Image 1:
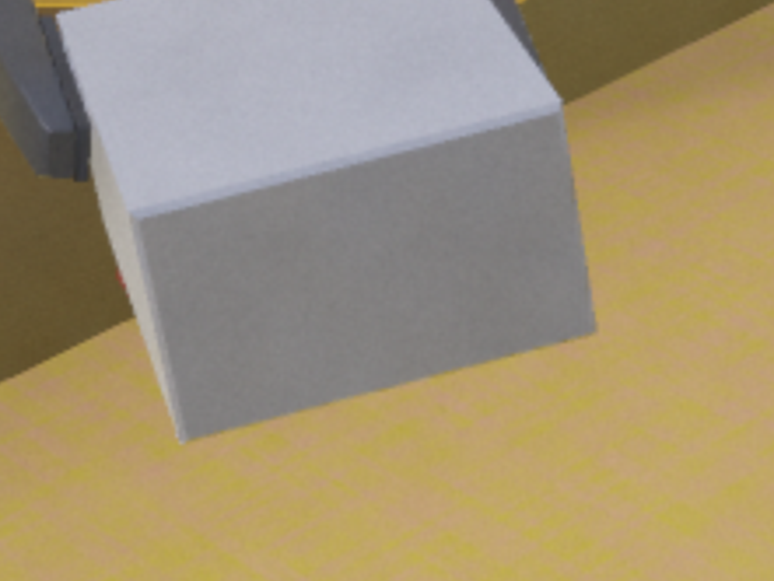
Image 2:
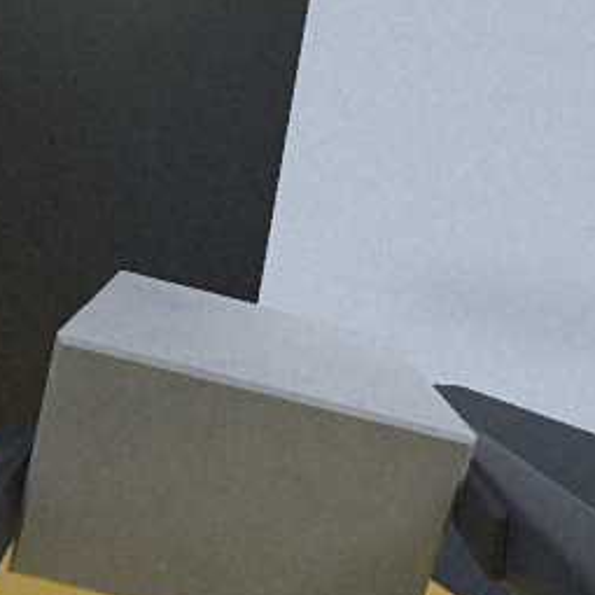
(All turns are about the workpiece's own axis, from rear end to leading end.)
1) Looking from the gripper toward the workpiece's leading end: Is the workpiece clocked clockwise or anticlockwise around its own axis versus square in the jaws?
Clockwise
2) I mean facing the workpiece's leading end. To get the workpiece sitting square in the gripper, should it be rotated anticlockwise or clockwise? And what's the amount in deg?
15° clockwise
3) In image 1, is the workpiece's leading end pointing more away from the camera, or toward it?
Toward
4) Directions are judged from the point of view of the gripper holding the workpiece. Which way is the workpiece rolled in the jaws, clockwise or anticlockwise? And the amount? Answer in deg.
15° clockwise
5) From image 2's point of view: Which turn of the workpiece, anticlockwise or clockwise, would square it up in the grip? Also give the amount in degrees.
15° anticlockwise
